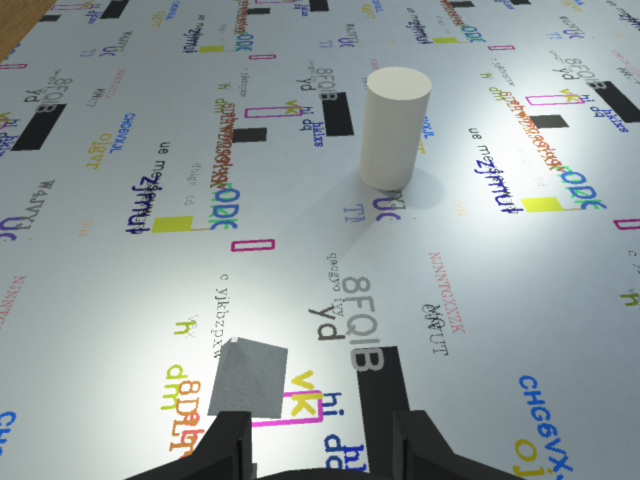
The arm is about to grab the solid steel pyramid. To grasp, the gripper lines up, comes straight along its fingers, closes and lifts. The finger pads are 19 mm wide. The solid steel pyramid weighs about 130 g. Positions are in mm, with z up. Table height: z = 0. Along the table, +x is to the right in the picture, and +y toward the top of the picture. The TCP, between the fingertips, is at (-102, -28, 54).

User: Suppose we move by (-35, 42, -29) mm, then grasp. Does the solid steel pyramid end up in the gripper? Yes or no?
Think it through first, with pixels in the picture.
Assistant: Open fingertips: (188, 350) and (288, 350)
Their height above the table: 25 mm
Way in: clear.
The fingers overlap it by 15 mm from their tips.
Width at the pads: 18 mm
Once gripped, the pads press on it about 20° from head-on.
Weight: about 130 g
Center of mass: (246, 370)
The pads can hold that.
Answer: Yes
